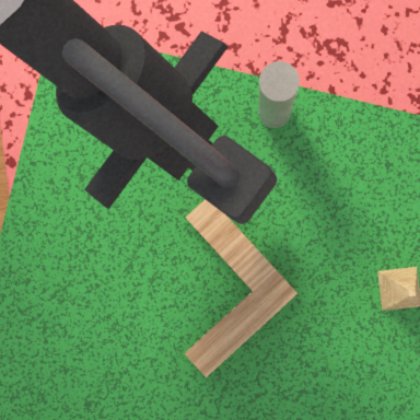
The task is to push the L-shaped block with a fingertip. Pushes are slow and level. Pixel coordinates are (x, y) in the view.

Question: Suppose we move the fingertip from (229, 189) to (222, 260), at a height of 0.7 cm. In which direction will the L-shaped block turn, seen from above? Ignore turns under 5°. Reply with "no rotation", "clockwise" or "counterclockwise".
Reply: counterclockwise
